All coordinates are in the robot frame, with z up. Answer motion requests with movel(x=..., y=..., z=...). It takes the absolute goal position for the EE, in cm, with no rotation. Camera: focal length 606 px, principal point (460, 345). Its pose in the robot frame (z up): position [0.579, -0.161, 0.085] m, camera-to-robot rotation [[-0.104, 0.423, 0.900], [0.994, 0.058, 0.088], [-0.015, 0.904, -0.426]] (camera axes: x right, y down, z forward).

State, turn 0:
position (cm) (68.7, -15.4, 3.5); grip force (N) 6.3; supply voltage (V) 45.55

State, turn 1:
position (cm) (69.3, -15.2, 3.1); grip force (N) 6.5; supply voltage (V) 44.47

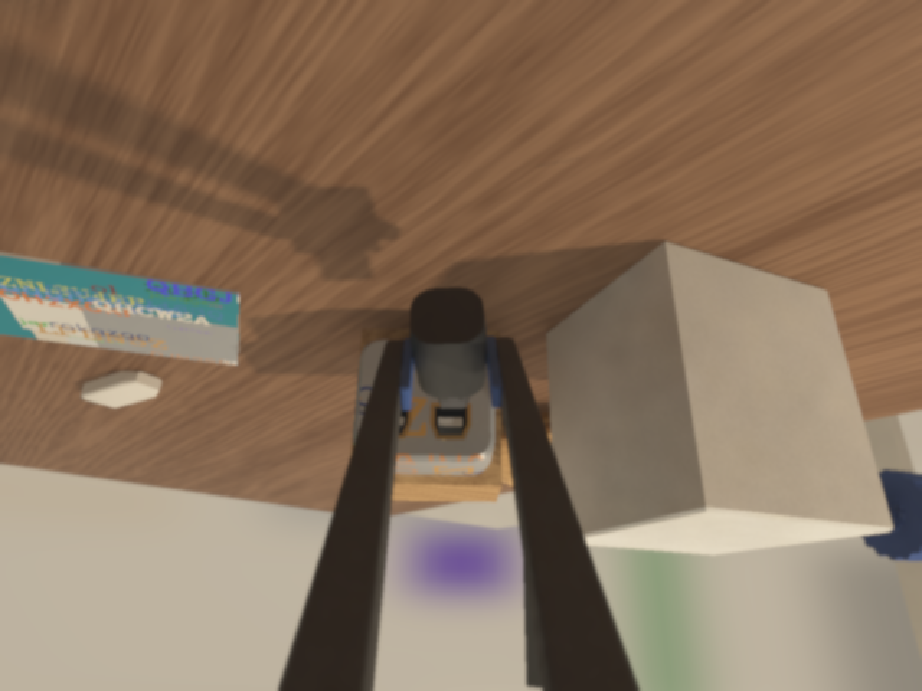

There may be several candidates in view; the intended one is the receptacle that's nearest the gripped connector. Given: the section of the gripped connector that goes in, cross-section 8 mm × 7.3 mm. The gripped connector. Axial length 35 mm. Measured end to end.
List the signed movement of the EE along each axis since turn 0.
(0.6, 0.2, -0.4)
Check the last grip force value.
6.5 N
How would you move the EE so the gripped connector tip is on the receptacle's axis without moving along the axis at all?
movel(x=69.3, y=-15.3, z=3.1)
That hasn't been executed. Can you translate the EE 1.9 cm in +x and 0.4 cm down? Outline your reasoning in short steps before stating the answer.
Now at (69.3, -15.2, 3.1)
Move by (1.9, 0.0, -0.4)
x: 69.3 + 1.9 = 71.2
y: -15.2 + 0.0 = -15.2
z: 3.1 - 0.4 = 2.7
Answer: movel(x=71.2, y=-15.2, z=2.7)
